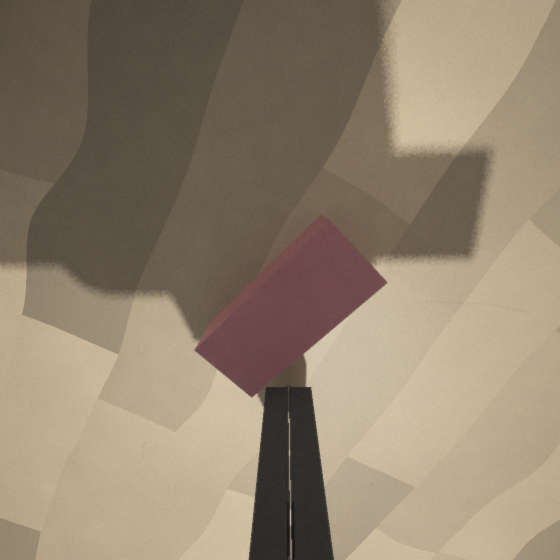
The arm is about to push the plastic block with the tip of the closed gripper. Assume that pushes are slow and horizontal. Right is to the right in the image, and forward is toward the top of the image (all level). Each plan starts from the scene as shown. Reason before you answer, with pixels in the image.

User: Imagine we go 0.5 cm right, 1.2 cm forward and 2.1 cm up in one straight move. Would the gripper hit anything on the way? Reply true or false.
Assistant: Path of the gripper's tip: [288, 411] to [308, 431]
Height above the table: 0.7 cm to 2.8 cm
Nothing is in the way.
Answer: false

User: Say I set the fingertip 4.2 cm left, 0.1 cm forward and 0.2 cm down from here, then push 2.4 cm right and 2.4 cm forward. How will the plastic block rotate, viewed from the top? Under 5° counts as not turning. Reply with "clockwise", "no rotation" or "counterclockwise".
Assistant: Center of mass: [286, 305]
Path: [173, 403] to [237, 344]
The line of the push goes through the center of mass.
That leaves almost no lever to turn it.
Answer: no rotation

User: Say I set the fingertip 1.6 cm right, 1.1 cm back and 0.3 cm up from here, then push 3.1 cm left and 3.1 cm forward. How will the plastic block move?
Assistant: Center of mass: [286, 305]
Path: [334, 444] to [243, 366]
Looking along the push, its line passes 2.5 cm left of the center of mass.
Pushing on the left turns it clockwise.
Answer: It slides, and turns clockwise by about 30° (seen from above).

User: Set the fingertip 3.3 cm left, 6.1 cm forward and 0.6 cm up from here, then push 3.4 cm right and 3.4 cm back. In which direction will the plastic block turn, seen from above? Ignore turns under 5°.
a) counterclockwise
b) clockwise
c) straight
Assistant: Center of mass: [286, 305]
Path: [169, 241] to [292, 352]
Looking along the push, its line passes 0.8 cm right of the center of mass.
Pushing on the right turns it counterclockwise.
Answer: a

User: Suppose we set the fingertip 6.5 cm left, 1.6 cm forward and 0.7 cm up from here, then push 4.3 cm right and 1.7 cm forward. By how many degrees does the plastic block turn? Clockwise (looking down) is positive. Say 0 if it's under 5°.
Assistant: Center of mass: [286, 305]
Path: [82, 383] to [213, 336]
The line of the push goes through the center of mass.
That leaves almost no lever to turn it.
Answer: 0
